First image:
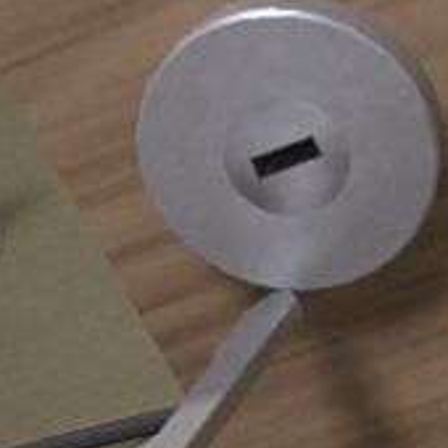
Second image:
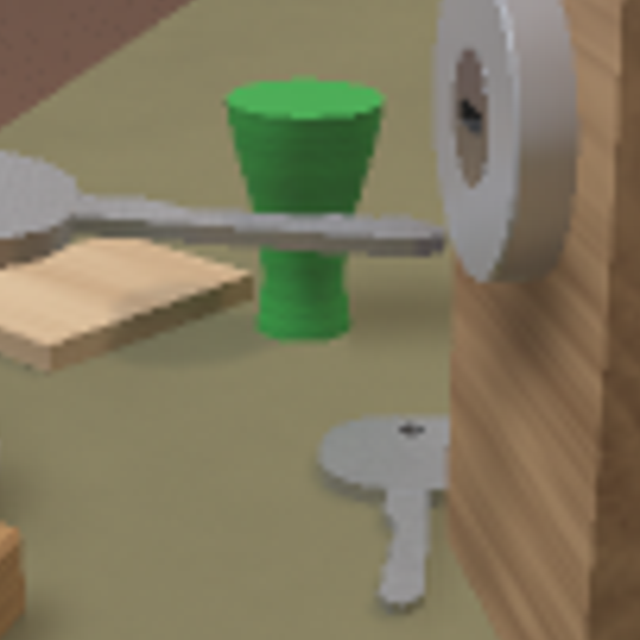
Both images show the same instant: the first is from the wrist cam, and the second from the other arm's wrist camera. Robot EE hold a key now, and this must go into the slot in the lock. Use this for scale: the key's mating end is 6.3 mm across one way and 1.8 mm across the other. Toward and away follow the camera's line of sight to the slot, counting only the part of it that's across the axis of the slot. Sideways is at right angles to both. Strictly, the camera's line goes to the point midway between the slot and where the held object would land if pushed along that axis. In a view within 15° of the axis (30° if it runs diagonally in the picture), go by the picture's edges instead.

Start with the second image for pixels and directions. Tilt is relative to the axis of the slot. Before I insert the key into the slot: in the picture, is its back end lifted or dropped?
Lifted

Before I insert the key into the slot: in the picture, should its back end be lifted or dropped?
Dropped

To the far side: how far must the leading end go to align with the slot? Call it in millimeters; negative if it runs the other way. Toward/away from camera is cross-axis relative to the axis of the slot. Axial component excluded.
-10.5

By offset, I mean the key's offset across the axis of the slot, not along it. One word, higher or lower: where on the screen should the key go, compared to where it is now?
higher

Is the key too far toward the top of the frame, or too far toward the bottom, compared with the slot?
Too far toward the bottom

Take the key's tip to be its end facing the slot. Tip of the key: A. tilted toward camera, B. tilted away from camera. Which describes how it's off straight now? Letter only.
A

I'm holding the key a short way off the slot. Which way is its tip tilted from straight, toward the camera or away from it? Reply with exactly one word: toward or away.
toward
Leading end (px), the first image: [283, 299]
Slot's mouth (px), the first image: [286, 157]
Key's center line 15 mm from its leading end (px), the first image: [220, 381]
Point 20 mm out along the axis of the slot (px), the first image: [231, 258]
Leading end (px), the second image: [444, 240]
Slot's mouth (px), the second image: [470, 117]
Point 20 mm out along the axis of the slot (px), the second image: [241, 125]
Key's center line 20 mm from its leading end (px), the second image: [226, 225]
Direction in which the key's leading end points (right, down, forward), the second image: [0.99, 0.07, 0.08]
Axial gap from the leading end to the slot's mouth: 0.3 mm
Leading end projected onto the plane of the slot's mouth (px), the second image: [448, 239]
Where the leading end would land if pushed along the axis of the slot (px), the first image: [284, 297]
